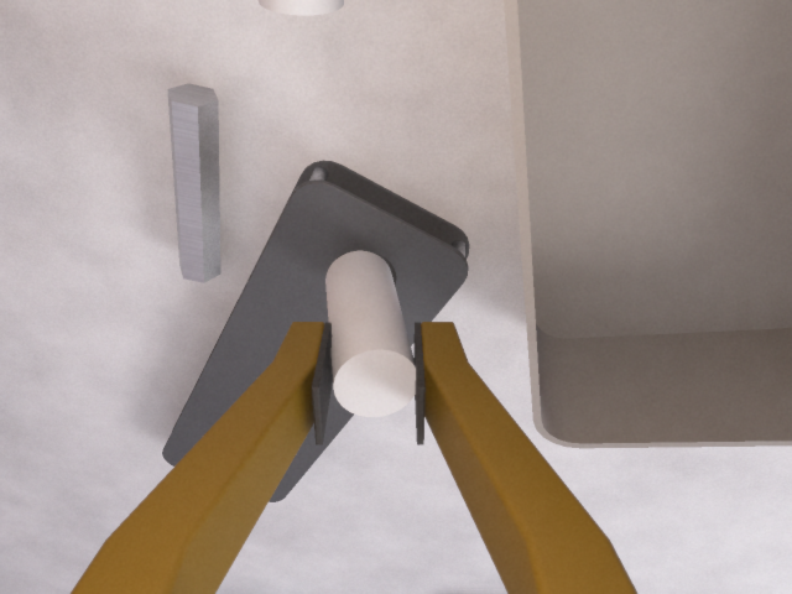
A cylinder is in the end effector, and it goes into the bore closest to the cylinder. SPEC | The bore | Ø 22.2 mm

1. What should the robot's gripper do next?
Tilt the cylinder's tail end 11.8° left and 12.6° away from the camera, pivoting on its tip. Move the cylinder 1 mm right and 3 mm away from the camera. Then guide it straight in.

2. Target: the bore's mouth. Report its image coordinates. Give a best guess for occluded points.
[363, 275]

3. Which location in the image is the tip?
[359, 280]

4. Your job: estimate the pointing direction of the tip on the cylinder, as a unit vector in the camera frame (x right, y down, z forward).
[-0.13, -0.51, 0.85]

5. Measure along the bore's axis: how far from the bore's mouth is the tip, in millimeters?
7 mm

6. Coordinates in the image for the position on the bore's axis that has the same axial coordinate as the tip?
[360, 289]

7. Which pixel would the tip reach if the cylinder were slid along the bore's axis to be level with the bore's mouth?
[362, 267]
